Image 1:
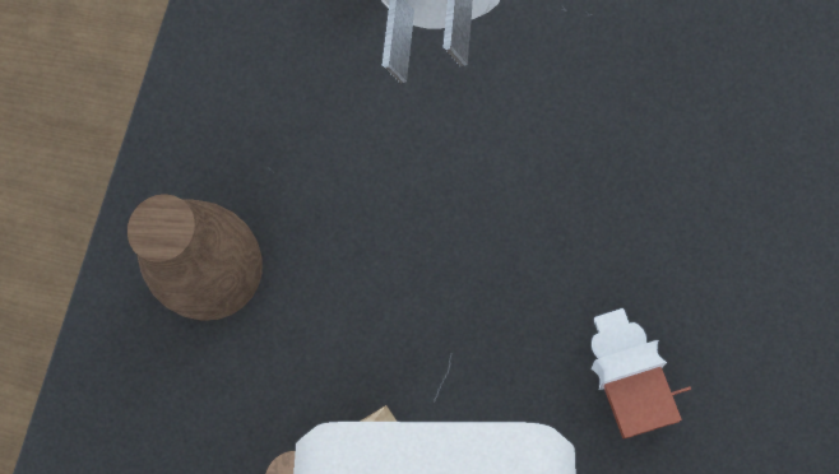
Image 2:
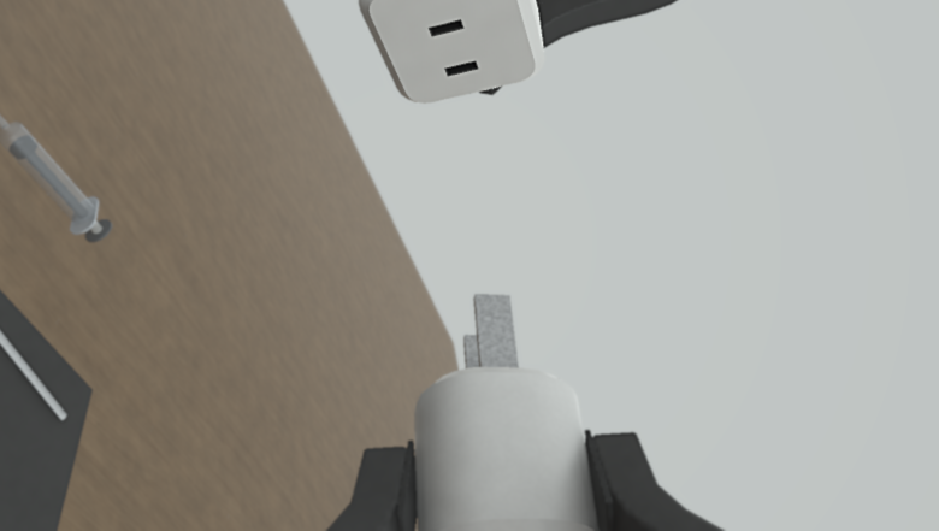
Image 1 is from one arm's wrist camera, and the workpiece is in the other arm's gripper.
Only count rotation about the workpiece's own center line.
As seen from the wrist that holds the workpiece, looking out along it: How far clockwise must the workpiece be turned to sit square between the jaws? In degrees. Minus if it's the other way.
-12
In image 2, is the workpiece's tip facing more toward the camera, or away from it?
Away
